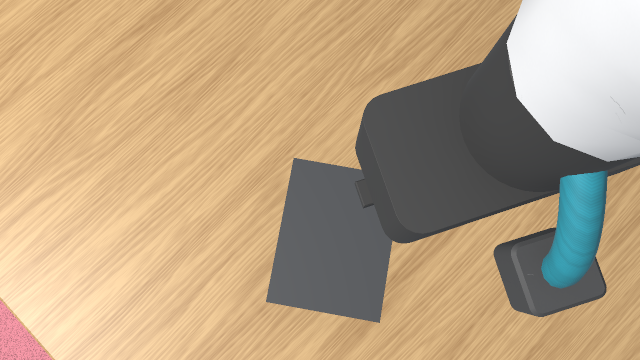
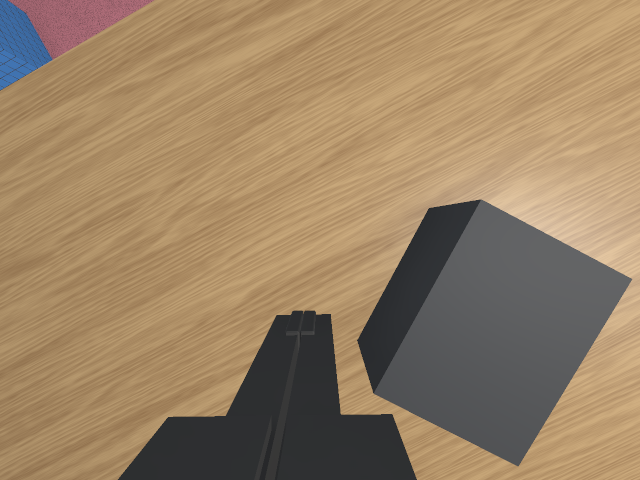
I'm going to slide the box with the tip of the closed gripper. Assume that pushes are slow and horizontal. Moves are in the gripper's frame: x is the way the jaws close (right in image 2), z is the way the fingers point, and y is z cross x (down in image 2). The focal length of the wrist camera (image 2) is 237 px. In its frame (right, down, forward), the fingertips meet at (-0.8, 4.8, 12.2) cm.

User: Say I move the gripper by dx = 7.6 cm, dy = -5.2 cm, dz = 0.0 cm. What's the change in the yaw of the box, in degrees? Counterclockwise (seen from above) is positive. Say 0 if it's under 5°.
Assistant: -20

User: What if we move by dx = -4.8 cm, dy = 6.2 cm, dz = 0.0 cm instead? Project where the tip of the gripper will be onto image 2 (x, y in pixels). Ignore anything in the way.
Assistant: (216, 447)

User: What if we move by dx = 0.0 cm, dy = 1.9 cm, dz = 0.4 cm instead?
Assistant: (305, 363)

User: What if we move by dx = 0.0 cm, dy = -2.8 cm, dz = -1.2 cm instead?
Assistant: (301, 285)

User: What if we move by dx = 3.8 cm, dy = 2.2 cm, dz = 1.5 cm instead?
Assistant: (372, 356)
